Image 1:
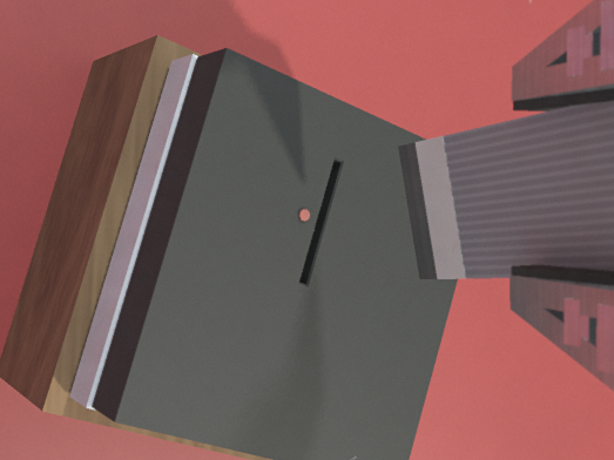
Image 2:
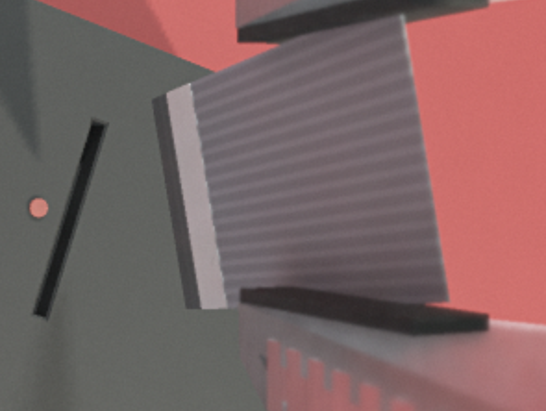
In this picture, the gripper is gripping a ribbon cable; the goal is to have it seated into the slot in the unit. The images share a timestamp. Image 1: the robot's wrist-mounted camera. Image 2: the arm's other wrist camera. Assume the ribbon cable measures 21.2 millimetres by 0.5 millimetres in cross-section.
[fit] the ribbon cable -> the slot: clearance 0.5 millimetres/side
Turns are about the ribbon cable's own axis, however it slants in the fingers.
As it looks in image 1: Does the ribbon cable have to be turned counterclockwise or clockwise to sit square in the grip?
clockwise

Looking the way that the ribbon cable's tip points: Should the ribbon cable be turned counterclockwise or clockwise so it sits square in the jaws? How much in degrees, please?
7.0 degrees clockwise
